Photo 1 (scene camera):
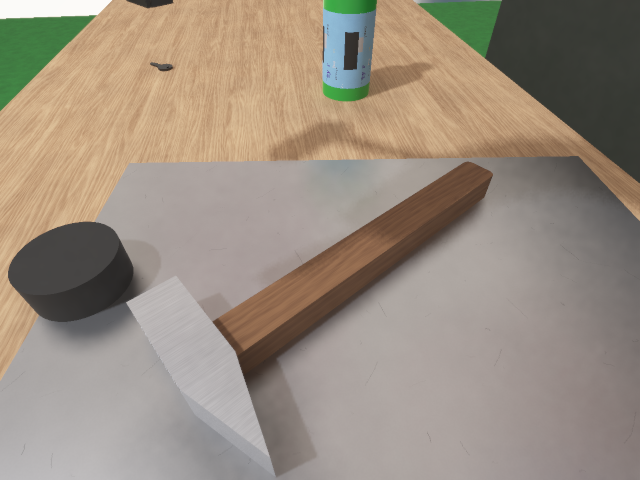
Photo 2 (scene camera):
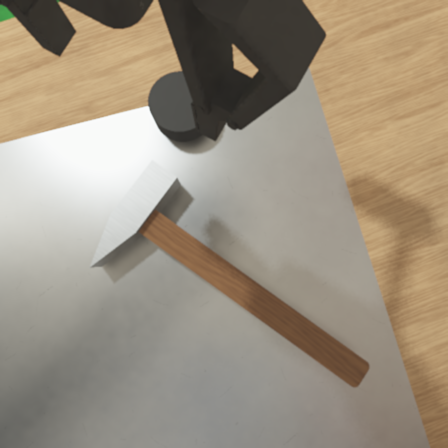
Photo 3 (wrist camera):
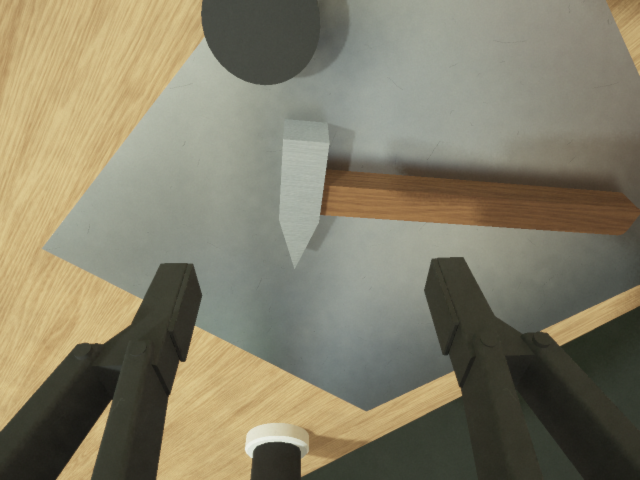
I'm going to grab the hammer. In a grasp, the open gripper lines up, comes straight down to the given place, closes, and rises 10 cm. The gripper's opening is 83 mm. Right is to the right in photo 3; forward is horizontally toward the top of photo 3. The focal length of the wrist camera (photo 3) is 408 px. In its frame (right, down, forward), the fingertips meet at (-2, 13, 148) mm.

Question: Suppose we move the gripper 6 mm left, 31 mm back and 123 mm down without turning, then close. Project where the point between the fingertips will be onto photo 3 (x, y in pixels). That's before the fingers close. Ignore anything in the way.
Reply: (301, 172)

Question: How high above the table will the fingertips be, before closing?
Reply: 34 mm

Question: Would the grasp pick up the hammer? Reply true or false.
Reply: false
